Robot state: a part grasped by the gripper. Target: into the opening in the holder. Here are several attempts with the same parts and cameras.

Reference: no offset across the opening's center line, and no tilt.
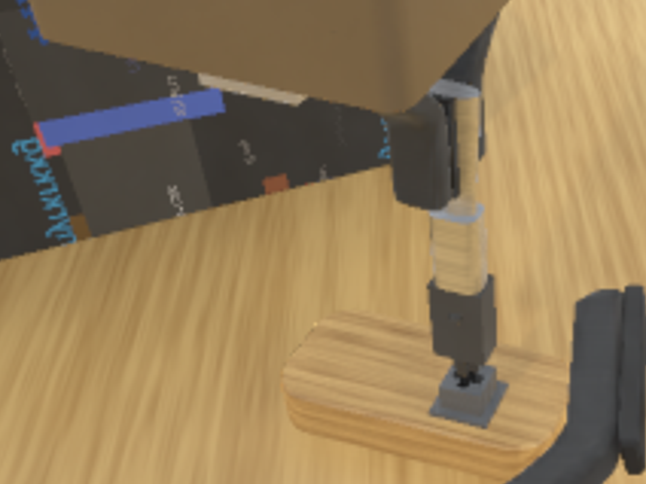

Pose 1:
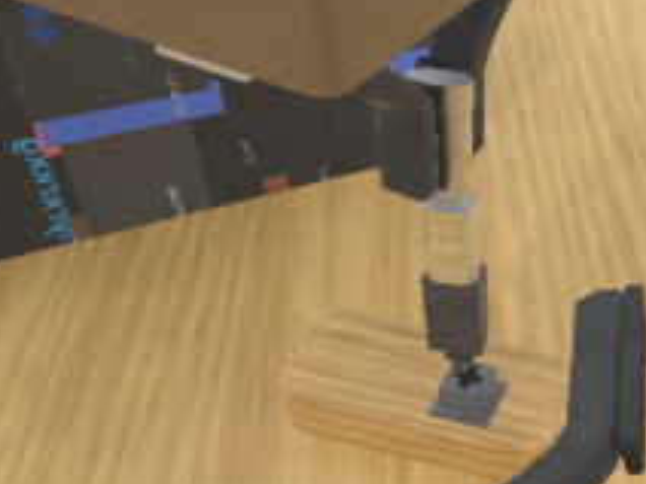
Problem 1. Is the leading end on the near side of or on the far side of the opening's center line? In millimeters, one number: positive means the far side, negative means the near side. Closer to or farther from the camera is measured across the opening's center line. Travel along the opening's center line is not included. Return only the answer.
0.7
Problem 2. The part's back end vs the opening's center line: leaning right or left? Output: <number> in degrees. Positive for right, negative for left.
0.0
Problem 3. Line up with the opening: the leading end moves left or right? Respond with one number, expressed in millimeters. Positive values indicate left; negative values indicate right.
-1.3
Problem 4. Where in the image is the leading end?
[460, 359]
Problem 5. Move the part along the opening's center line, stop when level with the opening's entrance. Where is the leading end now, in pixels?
[461, 374]

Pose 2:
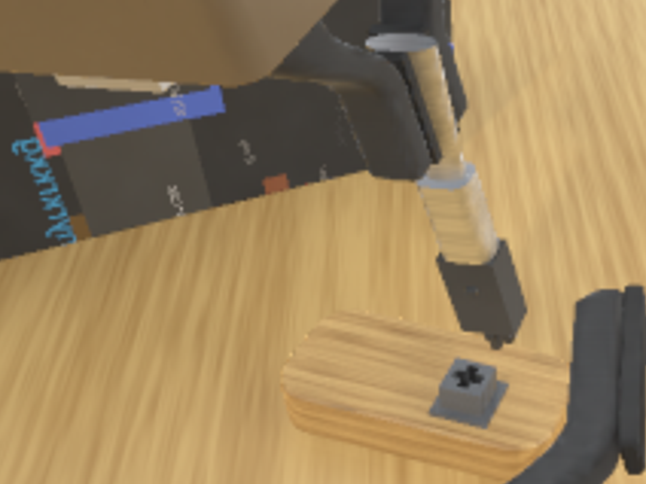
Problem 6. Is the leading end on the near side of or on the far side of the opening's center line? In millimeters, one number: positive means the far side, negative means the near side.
-9.1
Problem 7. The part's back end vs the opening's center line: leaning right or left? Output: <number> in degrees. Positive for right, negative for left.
-11.3
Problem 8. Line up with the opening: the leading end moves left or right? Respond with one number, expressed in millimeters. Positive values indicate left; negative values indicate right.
7.5
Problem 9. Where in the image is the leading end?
[501, 339]
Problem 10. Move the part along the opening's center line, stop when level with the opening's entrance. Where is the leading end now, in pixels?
[503, 403]

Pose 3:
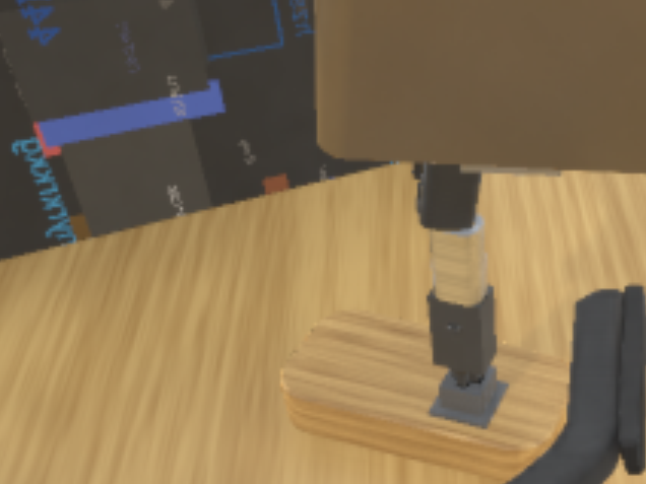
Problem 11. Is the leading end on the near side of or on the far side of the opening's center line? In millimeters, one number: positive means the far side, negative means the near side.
-0.1
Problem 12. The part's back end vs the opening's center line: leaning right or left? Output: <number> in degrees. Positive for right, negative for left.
0.1
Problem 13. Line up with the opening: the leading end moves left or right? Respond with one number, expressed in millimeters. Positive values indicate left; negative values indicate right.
-0.3
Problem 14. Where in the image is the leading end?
[466, 376]
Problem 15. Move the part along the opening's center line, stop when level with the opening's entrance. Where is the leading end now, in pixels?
[466, 377]

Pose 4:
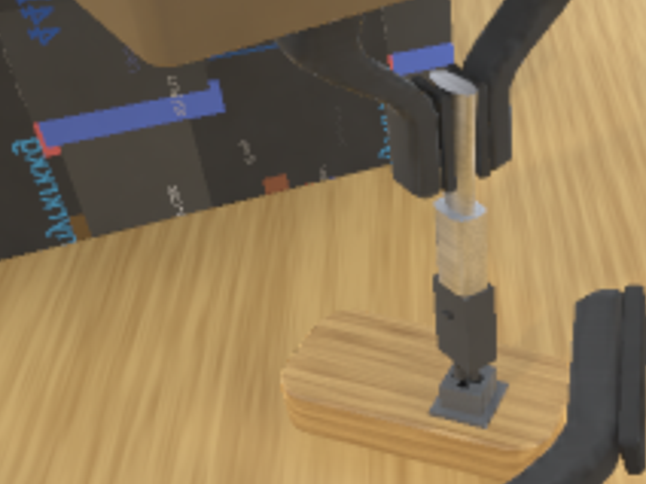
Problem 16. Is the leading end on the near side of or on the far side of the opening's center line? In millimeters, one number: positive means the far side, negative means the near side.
0.1
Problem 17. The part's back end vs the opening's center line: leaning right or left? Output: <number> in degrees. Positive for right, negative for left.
0.7
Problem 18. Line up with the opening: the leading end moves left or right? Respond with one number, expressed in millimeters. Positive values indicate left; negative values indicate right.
0.2
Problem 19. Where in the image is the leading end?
[468, 373]
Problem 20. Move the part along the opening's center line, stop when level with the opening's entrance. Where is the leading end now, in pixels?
[468, 376]

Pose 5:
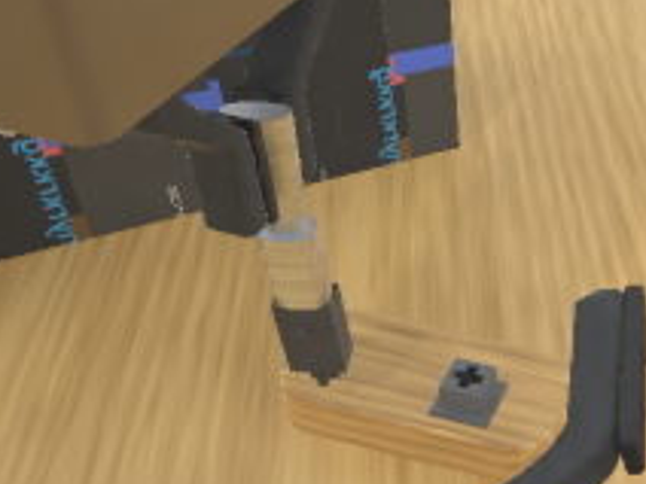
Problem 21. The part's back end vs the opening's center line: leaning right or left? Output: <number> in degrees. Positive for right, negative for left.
-2.1
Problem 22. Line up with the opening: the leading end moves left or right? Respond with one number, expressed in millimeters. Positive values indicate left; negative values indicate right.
-29.7
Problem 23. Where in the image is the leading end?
[326, 376]
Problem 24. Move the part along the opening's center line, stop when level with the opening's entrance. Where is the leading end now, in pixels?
[327, 377]

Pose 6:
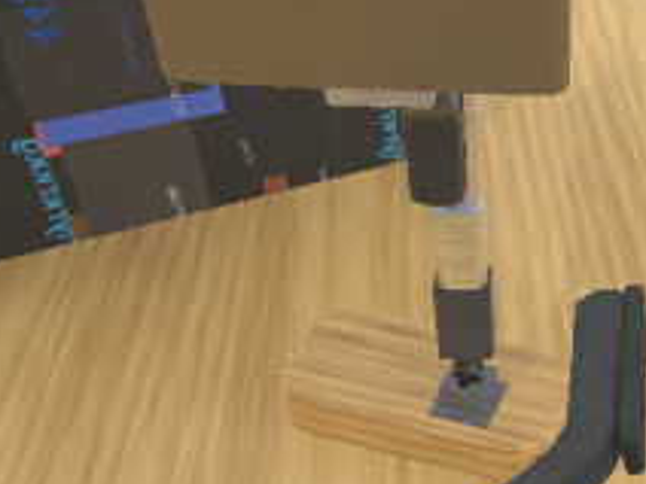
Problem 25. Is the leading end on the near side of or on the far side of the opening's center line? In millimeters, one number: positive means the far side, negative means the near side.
1.1
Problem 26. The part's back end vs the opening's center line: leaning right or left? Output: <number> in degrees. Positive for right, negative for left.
-0.3
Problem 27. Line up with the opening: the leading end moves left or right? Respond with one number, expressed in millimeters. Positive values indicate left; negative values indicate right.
0.5
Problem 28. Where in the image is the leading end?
[469, 366]
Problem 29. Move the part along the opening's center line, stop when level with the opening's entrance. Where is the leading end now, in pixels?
[469, 372]
